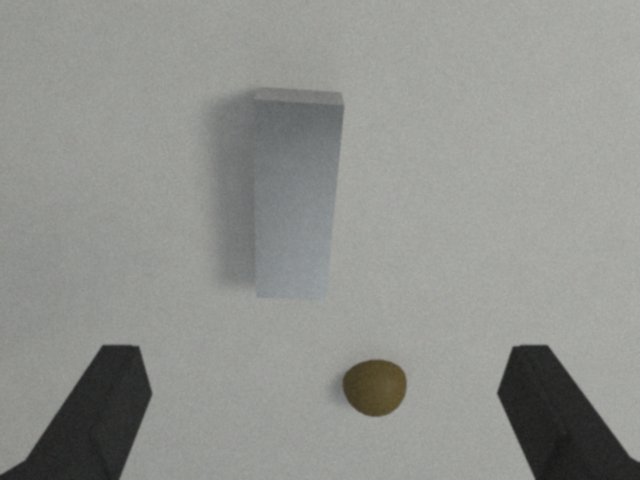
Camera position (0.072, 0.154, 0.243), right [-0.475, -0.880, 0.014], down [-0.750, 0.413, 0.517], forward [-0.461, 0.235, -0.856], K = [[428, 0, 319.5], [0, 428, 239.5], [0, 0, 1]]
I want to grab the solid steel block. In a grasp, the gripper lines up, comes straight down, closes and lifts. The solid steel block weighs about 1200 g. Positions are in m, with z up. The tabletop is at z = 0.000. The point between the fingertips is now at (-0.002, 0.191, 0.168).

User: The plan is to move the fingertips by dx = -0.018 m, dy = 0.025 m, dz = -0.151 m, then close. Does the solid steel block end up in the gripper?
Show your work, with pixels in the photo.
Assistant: Open fingertips: (219, 203) and (371, 204)
Their height above the table: 0.017 m
Way in: clear.
The fingers overlap it by 0.011 m from their tips.
Width at the pads: 0.044 m
Once gripped, the pads press on it head-on.
Weight: about 1200 g
Center of mass: (295, 202), 0.001 m horizontally from the middle of where it's gripped
The pads can hold that.
Answer: Yes.

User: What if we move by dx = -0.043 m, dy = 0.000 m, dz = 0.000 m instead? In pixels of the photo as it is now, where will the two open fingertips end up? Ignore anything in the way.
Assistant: (243, 458) and (543, 457)
